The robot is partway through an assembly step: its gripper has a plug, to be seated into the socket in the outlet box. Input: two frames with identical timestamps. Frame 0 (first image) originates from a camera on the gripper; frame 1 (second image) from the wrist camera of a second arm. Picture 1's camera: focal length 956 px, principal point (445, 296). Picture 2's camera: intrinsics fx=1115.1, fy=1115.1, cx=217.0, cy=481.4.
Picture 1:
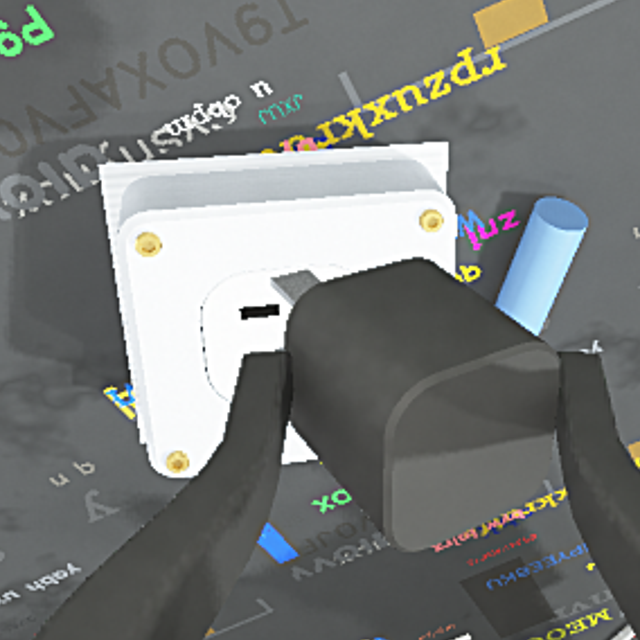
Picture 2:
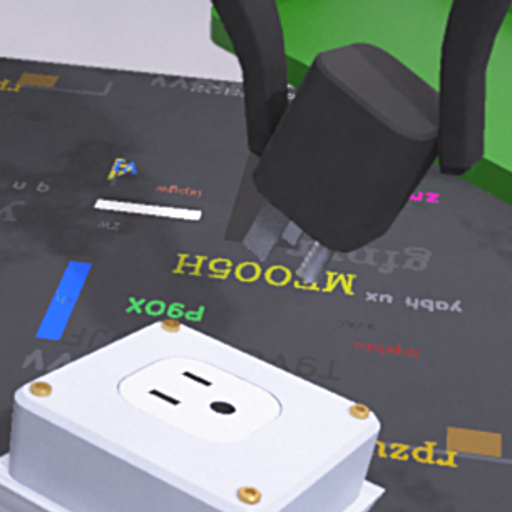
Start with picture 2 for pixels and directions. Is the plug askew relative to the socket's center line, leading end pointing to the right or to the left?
Left
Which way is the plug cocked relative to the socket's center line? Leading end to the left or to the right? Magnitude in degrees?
16 degrees left
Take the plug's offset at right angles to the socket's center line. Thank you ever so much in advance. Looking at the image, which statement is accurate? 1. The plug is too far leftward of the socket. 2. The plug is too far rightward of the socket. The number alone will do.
2
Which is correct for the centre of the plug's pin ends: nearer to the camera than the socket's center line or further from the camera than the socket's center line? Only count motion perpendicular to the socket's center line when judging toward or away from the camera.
Further
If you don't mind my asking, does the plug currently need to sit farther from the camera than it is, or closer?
closer
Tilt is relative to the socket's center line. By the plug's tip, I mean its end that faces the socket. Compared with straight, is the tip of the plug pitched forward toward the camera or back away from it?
The tip is pitched back away from the camera.
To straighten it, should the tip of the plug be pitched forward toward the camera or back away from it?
The tip should be pitched forward toward the camera.
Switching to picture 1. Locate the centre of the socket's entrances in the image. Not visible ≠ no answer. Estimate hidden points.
(288, 337)
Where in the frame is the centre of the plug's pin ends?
(319, 303)
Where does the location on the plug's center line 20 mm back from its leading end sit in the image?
(382, 362)
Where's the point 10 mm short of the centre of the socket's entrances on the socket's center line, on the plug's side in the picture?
(294, 363)
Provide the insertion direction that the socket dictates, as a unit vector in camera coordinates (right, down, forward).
[-0.25, -0.45, 0.86]
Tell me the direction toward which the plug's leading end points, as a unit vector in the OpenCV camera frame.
[-0.56, -0.42, 0.72]
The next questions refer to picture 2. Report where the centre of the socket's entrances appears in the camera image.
(200, 397)
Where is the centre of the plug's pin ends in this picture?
(286, 260)
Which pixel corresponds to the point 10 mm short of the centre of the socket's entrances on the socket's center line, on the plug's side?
(208, 356)
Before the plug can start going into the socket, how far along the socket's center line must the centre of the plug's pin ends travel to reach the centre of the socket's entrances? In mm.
27.8 mm
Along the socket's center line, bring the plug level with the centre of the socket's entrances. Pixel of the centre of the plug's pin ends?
(261, 372)
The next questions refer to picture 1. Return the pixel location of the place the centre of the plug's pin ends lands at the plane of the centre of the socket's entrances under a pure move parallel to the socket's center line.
(298, 235)
